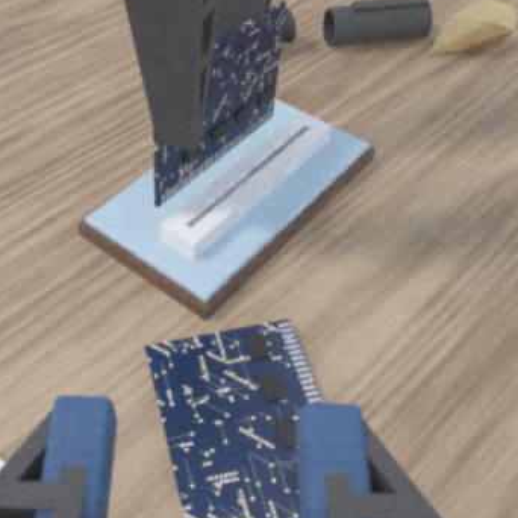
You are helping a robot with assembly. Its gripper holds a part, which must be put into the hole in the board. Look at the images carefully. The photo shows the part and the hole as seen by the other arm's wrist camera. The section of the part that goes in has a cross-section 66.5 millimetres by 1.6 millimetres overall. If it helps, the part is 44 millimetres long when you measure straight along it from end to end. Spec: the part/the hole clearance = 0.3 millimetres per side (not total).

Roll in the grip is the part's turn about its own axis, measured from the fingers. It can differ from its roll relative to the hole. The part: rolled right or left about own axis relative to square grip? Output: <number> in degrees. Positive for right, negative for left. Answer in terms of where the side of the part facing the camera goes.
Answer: -15
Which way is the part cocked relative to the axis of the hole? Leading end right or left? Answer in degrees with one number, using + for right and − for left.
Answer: 0
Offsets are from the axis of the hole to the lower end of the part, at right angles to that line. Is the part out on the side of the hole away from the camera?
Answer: Yes
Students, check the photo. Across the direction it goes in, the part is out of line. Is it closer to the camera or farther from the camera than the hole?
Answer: Farther
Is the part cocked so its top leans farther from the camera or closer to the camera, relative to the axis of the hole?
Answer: Farther
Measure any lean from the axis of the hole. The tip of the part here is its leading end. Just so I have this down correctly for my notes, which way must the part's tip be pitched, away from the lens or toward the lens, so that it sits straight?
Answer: Away
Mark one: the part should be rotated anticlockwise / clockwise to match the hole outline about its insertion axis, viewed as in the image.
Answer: clockwise
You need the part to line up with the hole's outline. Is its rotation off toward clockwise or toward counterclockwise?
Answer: It's off toward counterclockwise.
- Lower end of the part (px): [218, 158]
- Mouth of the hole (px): [252, 171]
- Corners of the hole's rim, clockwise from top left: [187, 222], [304, 125], [309, 127], [192, 225]
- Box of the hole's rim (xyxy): [187, 125, 309, 225]
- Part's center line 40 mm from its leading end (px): [224, 50]
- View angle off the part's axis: 54 degrees
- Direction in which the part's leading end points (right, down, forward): [-0.02, 0.74, 0.67]
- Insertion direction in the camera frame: [-0.01, 0.69, 0.73]
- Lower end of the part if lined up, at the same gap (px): [252, 166]
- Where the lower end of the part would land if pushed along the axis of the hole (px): [218, 163]
